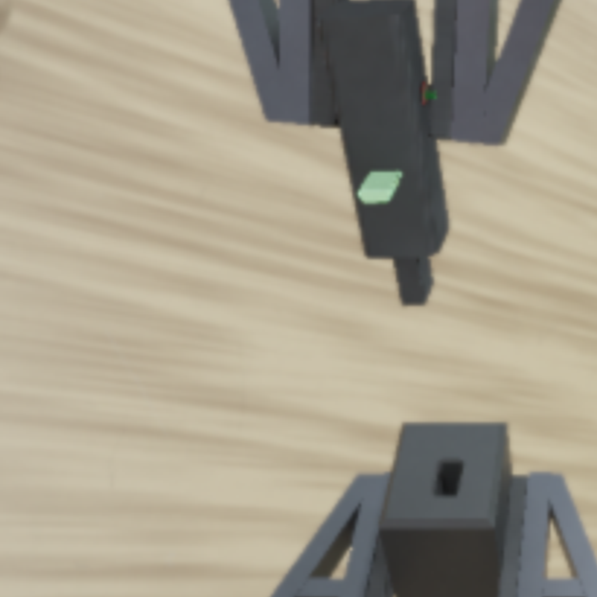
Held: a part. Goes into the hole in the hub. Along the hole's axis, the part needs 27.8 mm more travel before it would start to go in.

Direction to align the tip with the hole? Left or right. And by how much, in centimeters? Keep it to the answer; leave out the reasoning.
0.0 cm
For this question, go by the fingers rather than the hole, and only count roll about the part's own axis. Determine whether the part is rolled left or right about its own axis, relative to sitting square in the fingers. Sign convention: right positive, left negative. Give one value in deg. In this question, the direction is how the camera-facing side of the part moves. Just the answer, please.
+6
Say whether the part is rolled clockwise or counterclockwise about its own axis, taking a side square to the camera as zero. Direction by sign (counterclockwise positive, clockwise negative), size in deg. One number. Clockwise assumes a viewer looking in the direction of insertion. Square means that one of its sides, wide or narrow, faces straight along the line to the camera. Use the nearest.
-14
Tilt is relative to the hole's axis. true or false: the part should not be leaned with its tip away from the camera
false
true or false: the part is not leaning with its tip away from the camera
true
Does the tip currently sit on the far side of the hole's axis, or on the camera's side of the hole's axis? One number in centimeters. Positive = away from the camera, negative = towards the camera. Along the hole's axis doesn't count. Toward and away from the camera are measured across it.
0.0
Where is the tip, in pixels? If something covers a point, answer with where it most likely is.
[418, 295]
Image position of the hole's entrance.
[447, 477]
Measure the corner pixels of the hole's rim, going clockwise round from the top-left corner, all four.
[439, 461], [462, 461], [456, 494], [432, 494]
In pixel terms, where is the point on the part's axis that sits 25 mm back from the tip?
[376, 56]
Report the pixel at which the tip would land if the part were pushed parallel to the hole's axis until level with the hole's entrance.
[448, 477]
